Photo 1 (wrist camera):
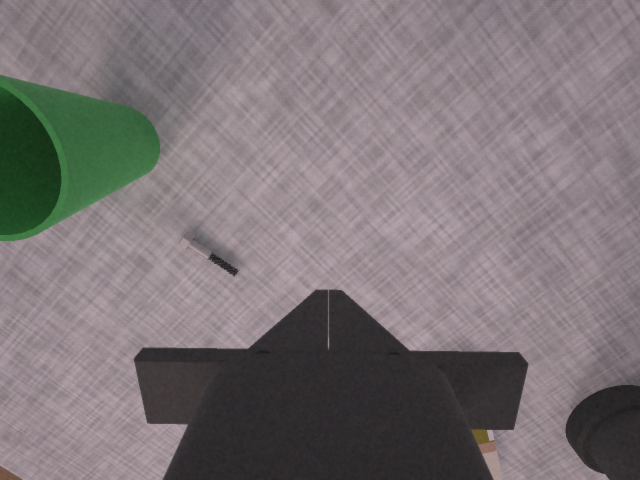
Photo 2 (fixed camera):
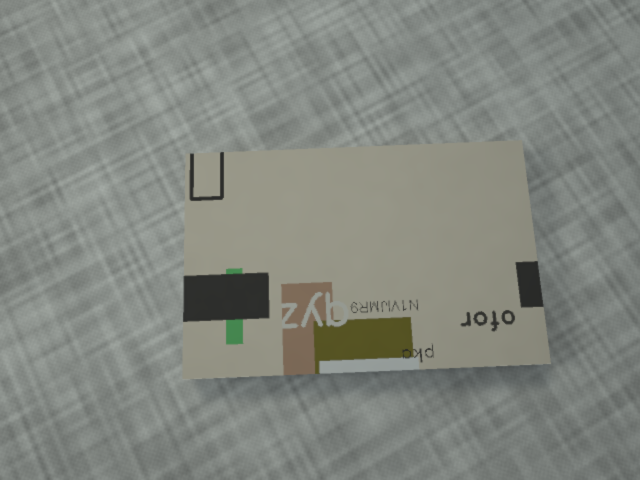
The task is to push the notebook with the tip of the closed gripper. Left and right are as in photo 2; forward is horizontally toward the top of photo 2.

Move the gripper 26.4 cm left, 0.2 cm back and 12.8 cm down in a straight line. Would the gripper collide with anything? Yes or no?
Yes
